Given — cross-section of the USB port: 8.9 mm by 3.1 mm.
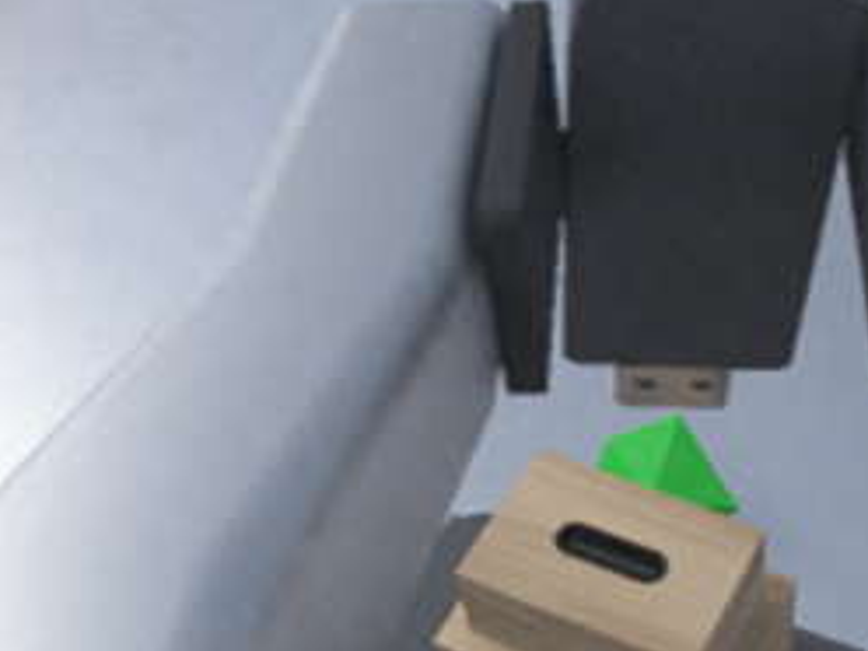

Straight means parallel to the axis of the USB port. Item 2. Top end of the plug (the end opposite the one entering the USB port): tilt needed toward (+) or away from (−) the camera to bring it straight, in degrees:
-10°
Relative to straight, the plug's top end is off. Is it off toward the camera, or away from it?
toward
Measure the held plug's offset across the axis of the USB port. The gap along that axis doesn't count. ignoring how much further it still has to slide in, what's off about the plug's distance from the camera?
it's too far
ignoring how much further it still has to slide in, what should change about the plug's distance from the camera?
make it closer
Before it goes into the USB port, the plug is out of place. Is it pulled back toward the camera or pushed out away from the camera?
Pushed out
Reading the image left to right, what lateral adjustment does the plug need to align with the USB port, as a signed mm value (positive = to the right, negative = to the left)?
-5 mm
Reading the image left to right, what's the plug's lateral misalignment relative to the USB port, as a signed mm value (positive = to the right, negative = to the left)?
+5 mm
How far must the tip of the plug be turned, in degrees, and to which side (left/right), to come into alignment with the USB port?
4 degrees, right
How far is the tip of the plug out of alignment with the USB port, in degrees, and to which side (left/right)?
4 degrees, left
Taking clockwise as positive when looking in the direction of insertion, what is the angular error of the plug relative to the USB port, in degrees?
-25°
